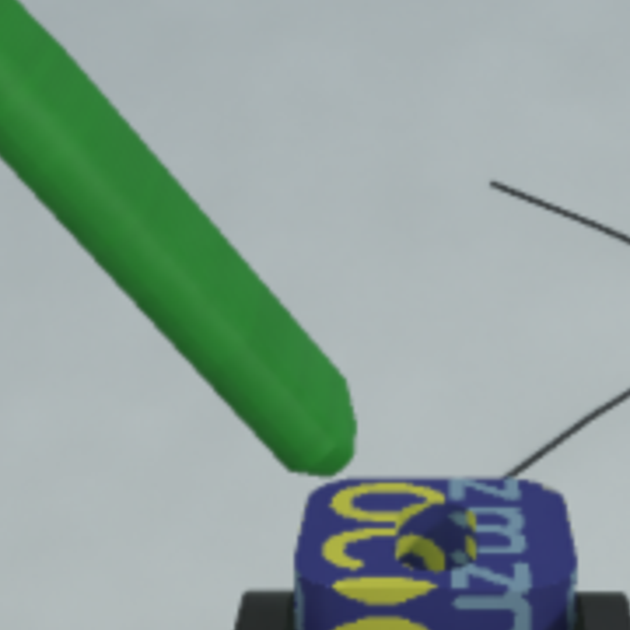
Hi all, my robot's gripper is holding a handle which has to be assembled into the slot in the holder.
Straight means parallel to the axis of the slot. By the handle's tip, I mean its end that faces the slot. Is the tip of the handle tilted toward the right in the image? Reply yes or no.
yes
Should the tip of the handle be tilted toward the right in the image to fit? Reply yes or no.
no
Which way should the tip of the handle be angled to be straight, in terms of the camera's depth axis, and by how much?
Toward the camera, 12°
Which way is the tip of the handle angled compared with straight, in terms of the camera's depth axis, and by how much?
Away from the camera, 12°
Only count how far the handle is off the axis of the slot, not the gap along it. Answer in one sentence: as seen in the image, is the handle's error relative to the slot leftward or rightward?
Its error is leftward.
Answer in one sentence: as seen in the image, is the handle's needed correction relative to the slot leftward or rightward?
Its needed correction is rightward.
